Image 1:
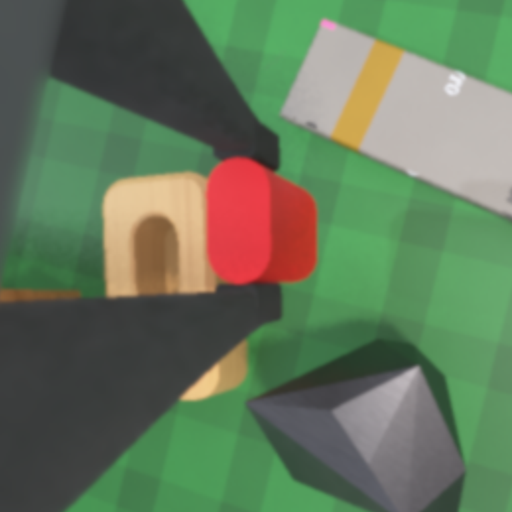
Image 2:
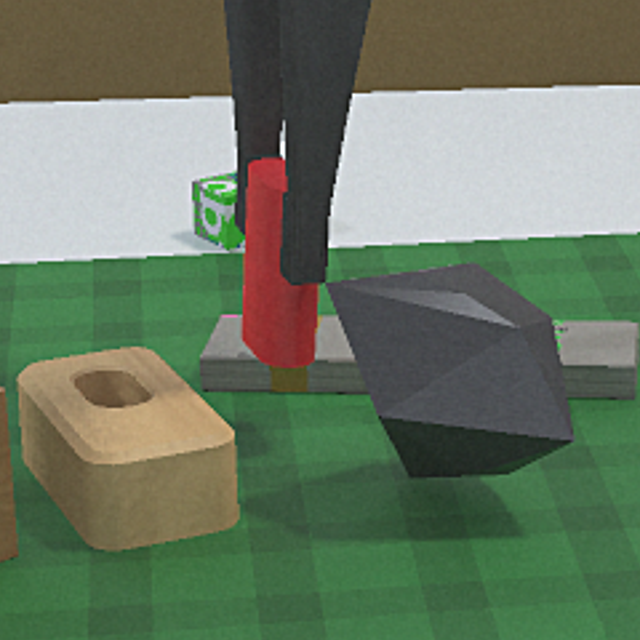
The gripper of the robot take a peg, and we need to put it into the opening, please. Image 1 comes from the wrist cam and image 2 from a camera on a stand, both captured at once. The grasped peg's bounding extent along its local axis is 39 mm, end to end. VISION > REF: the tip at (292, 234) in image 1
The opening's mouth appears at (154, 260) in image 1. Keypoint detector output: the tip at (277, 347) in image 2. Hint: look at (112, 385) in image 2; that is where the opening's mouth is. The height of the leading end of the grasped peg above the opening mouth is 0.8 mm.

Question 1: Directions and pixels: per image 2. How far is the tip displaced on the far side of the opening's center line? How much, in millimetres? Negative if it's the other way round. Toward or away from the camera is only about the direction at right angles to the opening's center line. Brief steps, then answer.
Image 2: tip at (277, 347), opening at (112, 385)
Image 1: tip at (292, 234), opening at (154, 260)
Let g be the gap along the axis, d the offset away from image 2's camera, and s the offset to the right in image 2
s ≈ 34.6 mm
In image 2 it looks 5.8 mm out along the axis: 0.93 g + 0.36 d - 0.01 s = 5.8
In image 1 it looks -9.8 mm across the axis (down is positive): -0.99 d + 0.15 s = -9.8
Solving: g = 0.7 mm, d = 15.1 mm
=> 15.1

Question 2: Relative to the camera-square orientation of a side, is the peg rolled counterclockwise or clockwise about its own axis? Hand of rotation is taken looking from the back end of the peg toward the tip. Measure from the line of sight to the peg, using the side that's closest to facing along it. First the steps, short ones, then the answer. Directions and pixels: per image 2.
Across its tip, its midline runs from (250, 350) to (305, 345)
Square to the camera, that would run from (248, 346) to (306, 349)
So it's rolled about 19° counterclockwise
=> counterclockwise

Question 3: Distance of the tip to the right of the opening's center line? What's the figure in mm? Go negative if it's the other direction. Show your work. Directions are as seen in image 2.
Tip at (277, 347), opening at (112, 385)
Gap along the axis ≈ 0.8 mm
Pushed straight in, it lands at (277, 351)
Its miss has a component of 167.3 px right
Scale that way ≈ 4.83 px/mm
Offset = 167.3 / 4.83 = 34.6 mm
=> 34.6

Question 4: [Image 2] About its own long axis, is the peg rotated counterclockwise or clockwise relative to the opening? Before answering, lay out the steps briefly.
Across its tip, its midline runs from (250, 350) to (305, 345)
Matched to the opening, that would run from (250, 350) to (304, 345)
So it's rolled about 2° clockwise
=> clockwise

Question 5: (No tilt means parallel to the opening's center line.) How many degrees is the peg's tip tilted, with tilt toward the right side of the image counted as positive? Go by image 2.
-5°

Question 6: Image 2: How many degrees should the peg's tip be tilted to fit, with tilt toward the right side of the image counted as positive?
5°
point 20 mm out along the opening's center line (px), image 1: (107, 255)
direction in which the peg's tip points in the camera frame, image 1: [0.17, 0.00, 0.99]
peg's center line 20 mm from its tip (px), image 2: (282, 259)
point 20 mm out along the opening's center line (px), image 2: (106, 294)
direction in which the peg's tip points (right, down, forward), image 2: [-0.08, 0.93, 0.35]
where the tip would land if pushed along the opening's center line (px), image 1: (293, 234)
